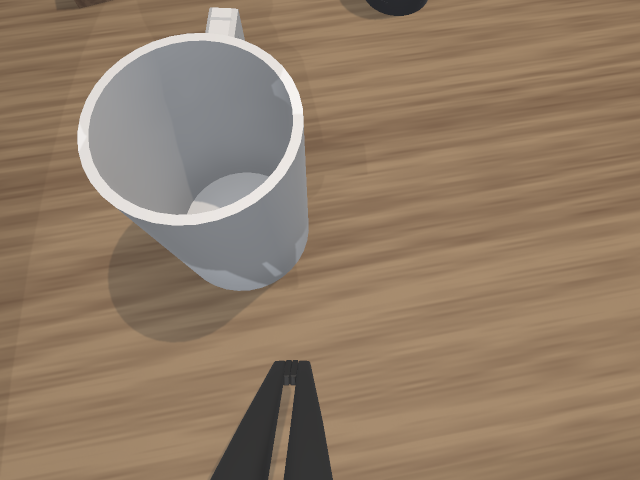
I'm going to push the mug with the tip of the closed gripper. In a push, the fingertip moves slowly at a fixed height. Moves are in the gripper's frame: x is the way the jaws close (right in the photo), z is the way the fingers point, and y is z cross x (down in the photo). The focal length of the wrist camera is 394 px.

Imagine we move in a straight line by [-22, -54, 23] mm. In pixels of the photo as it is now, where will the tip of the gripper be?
[247, 235]

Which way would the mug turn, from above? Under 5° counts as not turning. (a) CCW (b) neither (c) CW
b
